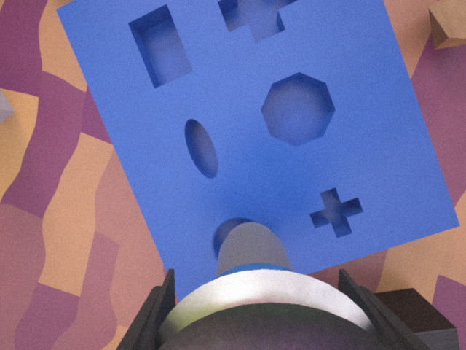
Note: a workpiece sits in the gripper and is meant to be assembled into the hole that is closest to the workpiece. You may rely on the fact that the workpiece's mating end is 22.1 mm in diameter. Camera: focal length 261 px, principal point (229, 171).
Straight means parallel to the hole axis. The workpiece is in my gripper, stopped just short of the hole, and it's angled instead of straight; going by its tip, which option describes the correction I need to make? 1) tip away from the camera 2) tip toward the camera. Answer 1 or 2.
1
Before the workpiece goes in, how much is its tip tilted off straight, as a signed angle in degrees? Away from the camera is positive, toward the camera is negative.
-2°
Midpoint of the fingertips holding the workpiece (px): (255, 307)
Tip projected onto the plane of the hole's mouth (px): (251, 239)
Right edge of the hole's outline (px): (267, 249)
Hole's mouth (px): (240, 246)
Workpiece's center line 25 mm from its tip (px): (254, 278)
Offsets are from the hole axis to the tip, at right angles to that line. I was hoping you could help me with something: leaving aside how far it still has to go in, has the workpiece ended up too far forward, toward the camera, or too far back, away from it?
forward
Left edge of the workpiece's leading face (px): (226, 243)
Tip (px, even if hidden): (250, 246)
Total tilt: 5°
